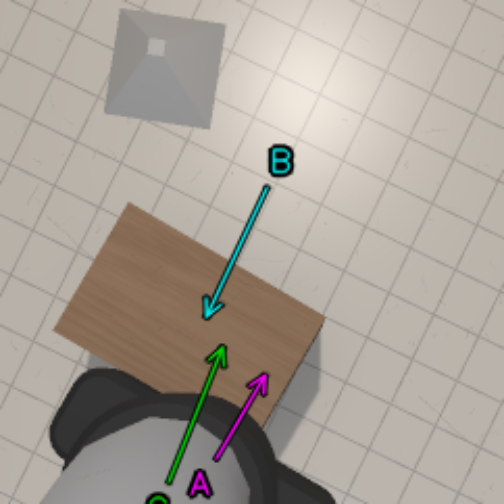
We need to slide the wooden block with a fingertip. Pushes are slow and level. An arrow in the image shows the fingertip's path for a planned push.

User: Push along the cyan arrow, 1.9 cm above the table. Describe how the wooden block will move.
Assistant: It slides along with almost no turn.
